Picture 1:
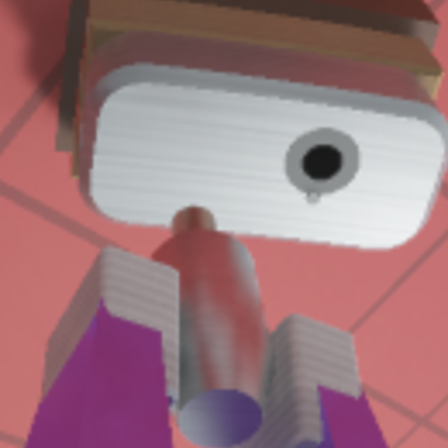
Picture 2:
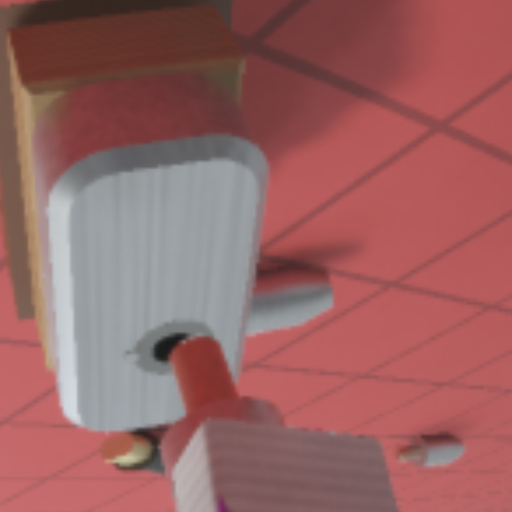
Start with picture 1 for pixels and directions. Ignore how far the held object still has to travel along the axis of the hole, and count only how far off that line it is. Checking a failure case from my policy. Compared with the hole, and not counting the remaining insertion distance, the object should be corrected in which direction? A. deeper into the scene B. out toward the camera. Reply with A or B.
A

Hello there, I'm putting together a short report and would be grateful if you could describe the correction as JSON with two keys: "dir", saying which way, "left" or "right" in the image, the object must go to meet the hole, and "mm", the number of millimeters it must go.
{"dir": "right", "mm": 18}
